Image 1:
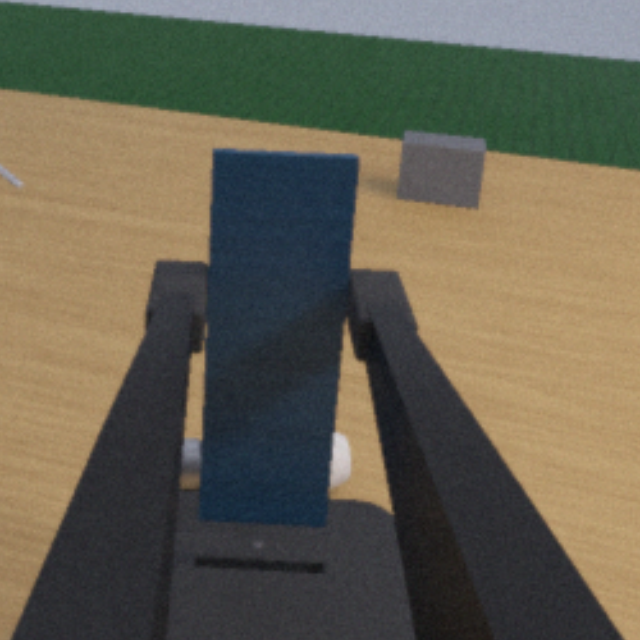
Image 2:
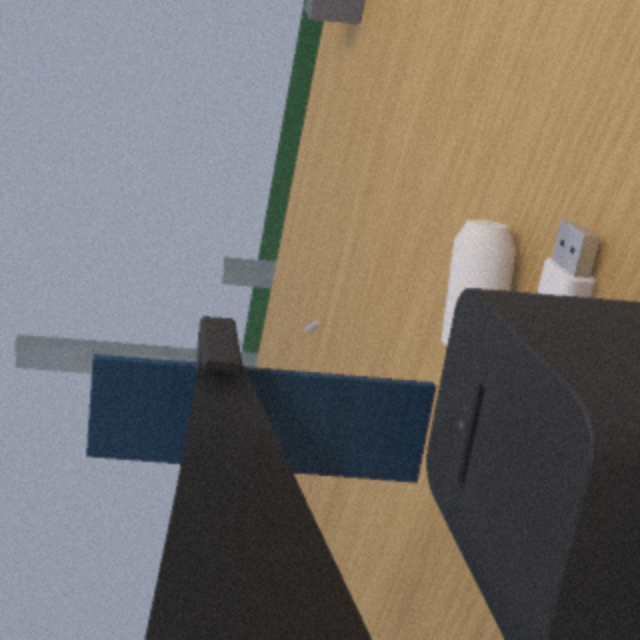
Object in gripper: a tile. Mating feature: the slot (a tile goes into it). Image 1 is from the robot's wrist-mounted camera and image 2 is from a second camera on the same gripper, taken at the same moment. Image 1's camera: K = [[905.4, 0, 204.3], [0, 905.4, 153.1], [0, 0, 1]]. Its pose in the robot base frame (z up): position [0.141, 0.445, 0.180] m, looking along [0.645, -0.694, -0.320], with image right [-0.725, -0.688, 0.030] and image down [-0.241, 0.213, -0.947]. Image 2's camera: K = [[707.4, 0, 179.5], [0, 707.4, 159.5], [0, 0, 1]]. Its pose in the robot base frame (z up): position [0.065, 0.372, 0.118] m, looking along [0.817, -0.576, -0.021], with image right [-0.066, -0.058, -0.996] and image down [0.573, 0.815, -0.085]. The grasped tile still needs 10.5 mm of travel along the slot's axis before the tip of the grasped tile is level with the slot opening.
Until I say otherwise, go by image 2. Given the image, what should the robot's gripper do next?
It's lined up and straight, so slide it straight in.
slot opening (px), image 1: (258, 562)
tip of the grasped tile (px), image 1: (261, 521)
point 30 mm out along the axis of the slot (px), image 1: (266, 438)
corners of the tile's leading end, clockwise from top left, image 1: (198, 514), (324, 521), (325, 528), (198, 521)
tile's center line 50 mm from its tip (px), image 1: (276, 298)
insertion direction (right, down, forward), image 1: [-0.03, 0.95, 0.32]
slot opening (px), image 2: (470, 436)
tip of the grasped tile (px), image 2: (425, 433)
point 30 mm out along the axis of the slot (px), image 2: (342, 426)
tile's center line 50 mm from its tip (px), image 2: (211, 415)
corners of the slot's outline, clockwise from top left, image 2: (478, 382), (483, 389), (462, 489), (457, 481)
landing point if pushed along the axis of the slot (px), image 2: (470, 436)
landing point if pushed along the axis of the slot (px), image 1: (259, 563)
